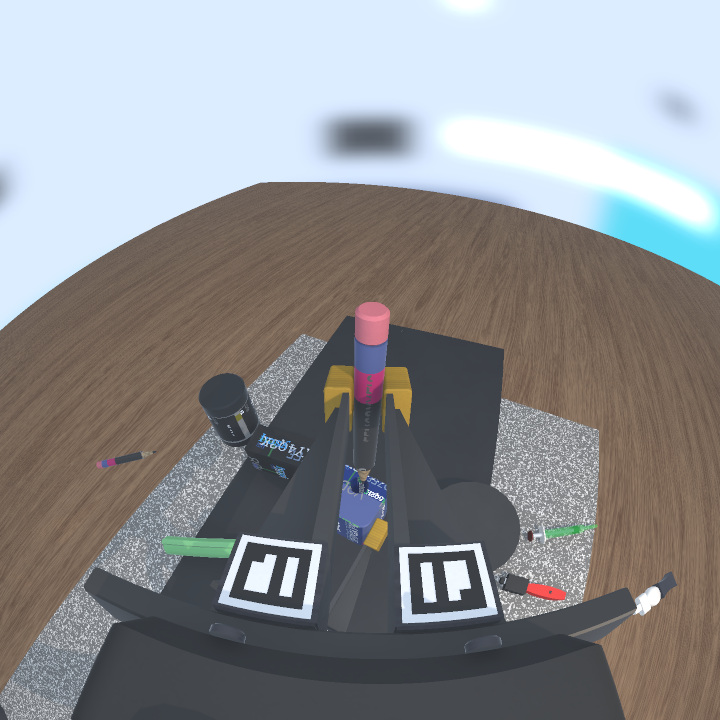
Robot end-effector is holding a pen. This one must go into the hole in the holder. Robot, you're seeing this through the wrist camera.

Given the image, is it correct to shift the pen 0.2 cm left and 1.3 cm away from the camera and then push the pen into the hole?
Yes. It's already straight, so go ahead.
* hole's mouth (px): x=359, y=485
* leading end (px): x=362, y=483
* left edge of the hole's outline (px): x=349, y=485
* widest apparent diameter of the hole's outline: 19 px
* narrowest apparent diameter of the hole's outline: 17 px
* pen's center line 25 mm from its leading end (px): x=364, y=459
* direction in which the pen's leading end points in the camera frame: [-0.02, 0.76, 0.65]
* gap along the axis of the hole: 2.5 cm
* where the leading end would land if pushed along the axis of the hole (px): x=362, y=503
